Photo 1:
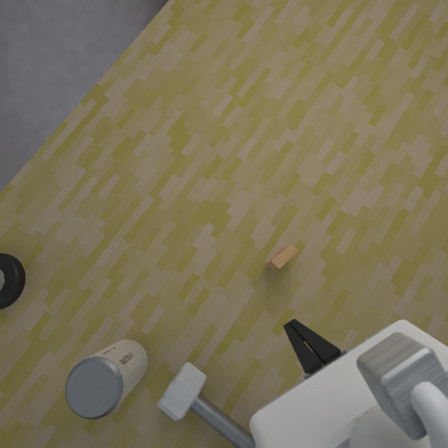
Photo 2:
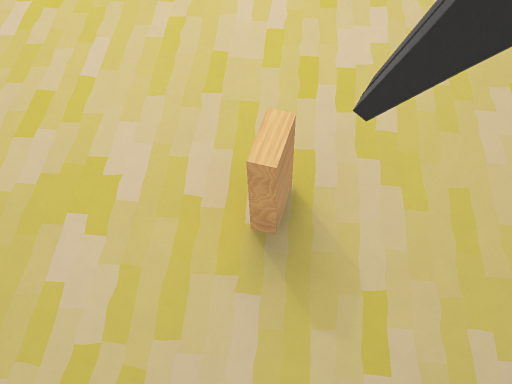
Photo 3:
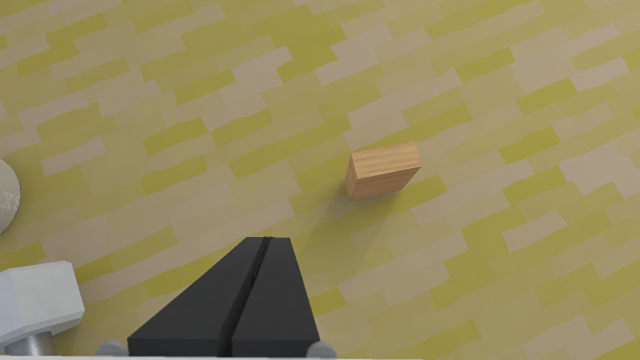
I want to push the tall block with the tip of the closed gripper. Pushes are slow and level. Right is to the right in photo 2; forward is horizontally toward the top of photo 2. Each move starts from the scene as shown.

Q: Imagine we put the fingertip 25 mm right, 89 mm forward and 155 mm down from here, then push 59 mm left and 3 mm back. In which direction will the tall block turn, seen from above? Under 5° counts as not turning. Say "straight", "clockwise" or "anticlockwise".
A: anticlockwise

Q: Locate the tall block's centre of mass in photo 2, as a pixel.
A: (271, 174)

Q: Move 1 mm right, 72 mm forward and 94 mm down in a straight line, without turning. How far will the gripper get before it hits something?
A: All the way

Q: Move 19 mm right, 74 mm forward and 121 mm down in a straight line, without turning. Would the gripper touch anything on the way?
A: No
